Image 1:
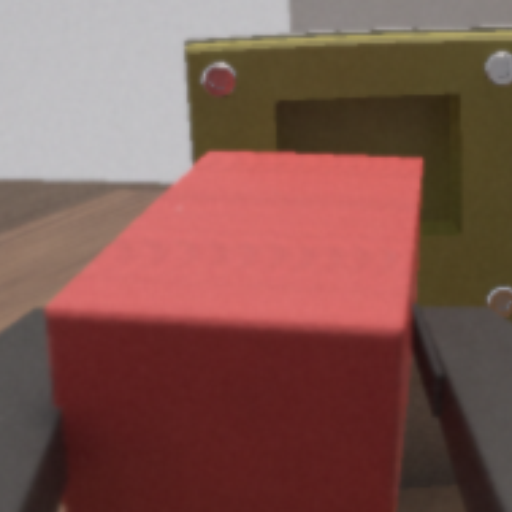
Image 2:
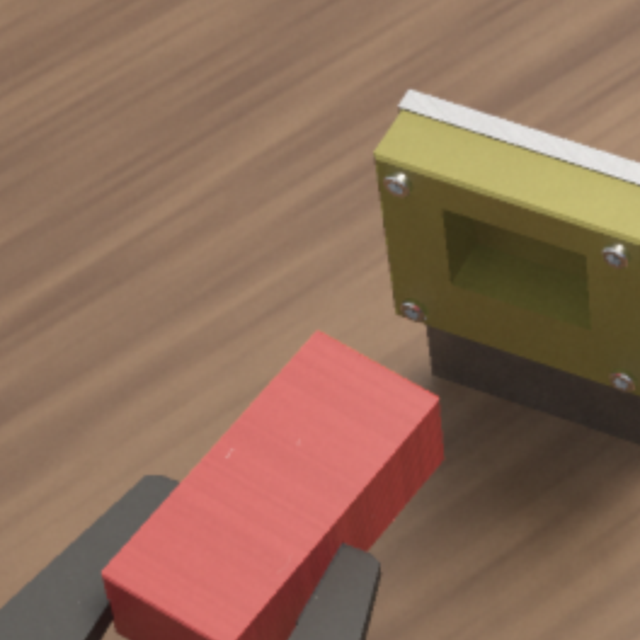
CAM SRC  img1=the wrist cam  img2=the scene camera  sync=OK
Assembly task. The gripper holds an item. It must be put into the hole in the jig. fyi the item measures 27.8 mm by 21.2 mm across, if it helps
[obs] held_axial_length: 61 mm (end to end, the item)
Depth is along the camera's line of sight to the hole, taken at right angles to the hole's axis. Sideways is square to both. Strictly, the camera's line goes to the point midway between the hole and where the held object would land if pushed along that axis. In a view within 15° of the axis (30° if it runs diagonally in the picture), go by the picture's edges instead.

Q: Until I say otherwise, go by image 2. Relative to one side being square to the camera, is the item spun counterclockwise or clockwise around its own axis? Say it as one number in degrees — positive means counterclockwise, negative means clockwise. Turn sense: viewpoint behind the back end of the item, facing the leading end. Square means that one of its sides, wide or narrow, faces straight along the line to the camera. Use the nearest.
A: 23
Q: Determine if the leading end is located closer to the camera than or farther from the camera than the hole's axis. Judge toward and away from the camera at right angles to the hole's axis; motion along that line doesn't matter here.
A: farther
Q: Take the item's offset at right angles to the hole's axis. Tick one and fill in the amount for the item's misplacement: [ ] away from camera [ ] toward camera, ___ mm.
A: Away from camera, 6.0 mm
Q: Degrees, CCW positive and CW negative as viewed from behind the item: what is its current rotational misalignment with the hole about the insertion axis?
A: -3°
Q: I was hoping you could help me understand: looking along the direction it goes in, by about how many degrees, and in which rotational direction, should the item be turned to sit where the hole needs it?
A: 3° counterclockwise
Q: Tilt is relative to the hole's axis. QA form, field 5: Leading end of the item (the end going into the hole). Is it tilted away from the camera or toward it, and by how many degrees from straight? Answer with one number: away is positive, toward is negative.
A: -6°
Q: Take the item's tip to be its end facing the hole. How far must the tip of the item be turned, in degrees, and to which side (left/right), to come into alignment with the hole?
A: 8 degrees, left
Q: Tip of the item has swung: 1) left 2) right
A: 2
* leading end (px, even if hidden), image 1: (314, 232)
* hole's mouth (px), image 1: (370, 168)
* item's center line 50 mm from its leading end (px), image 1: (245, 386)
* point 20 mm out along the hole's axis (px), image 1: (383, 192)
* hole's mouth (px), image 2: (517, 270)
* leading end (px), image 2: (382, 393)
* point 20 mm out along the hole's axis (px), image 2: (470, 346)
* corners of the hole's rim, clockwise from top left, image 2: (441, 208), (586, 255), (591, 330), (450, 284)
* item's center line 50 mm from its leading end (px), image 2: (211, 592)
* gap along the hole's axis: 34.8 mm
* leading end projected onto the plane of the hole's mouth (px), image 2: (467, 259)
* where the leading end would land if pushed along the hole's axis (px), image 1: (305, 183)
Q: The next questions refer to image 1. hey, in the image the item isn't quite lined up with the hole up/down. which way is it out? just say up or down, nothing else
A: down
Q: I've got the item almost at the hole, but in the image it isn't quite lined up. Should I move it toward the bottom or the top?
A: top
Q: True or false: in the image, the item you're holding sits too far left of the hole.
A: True
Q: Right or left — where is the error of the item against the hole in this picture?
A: Left
